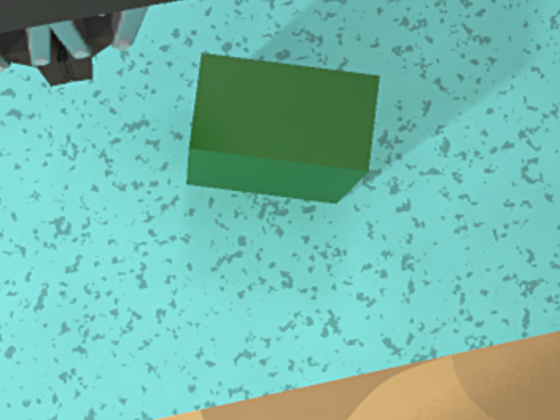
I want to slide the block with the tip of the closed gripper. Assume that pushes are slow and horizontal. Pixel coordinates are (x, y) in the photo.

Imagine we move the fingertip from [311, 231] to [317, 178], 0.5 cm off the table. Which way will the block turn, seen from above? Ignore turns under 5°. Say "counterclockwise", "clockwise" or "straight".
counterclockwise
